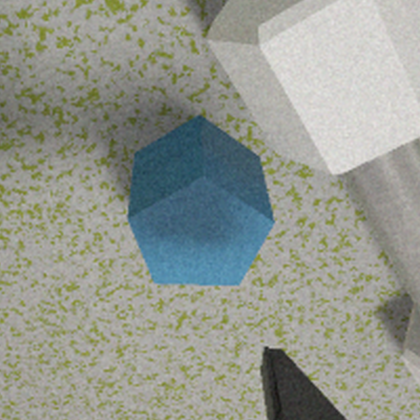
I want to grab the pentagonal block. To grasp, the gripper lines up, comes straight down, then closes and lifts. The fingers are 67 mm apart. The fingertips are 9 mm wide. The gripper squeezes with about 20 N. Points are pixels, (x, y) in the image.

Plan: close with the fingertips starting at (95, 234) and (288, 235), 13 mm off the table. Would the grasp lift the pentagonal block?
Yes.
